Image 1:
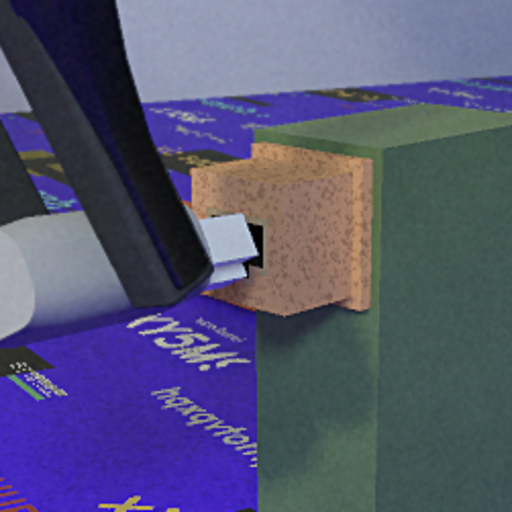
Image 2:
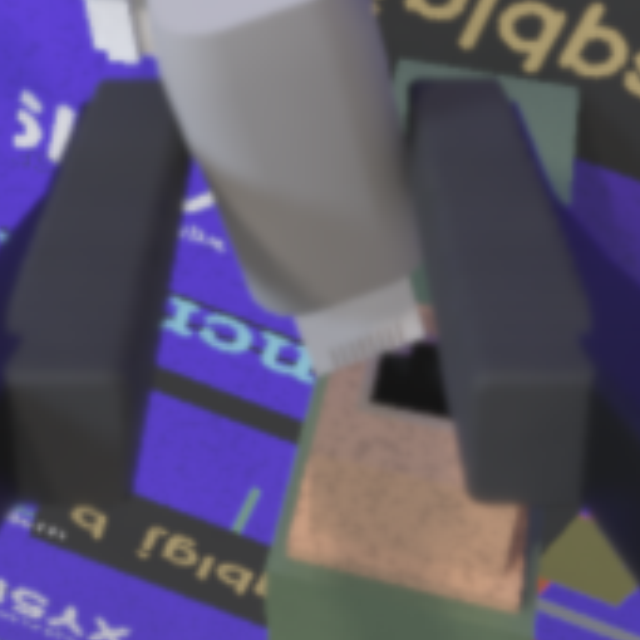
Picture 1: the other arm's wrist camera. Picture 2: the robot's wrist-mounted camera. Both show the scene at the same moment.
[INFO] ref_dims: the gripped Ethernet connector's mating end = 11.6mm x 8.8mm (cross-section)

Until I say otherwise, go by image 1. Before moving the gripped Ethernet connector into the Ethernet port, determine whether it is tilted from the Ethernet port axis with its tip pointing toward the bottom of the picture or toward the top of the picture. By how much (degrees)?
2° down
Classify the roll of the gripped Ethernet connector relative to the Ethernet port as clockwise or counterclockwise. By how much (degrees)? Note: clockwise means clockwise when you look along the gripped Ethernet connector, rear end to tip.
29° counterclockwise
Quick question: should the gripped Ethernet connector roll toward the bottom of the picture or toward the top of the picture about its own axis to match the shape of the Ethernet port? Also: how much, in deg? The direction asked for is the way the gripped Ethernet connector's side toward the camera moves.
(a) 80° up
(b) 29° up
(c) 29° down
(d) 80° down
c
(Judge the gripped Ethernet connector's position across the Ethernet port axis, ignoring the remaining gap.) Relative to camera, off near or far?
Near
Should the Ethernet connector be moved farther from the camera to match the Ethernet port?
Yes
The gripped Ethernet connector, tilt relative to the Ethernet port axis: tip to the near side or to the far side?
far side
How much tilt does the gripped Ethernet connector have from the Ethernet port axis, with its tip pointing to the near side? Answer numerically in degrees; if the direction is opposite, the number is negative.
-13
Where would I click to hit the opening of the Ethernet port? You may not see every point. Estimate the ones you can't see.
[237, 241]
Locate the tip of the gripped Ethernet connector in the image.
[222, 247]
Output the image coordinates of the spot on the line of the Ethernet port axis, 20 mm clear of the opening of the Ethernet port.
[141, 262]
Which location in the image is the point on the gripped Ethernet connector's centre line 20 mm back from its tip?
[140, 262]
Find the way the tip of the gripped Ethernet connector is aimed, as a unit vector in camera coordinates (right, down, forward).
[0.53, -0.19, 0.83]
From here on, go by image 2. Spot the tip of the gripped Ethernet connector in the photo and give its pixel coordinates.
[361, 330]
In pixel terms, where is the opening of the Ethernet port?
[428, 387]
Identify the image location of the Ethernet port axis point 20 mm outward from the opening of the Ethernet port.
[441, 268]
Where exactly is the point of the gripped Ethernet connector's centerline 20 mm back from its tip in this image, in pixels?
[322, 210]
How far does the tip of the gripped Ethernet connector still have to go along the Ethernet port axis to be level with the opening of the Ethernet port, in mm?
10.0 mm
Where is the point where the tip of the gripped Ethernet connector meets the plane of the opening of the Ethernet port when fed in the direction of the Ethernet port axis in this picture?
[358, 387]
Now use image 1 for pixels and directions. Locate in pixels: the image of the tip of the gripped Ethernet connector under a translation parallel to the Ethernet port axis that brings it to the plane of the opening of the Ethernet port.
[269, 237]
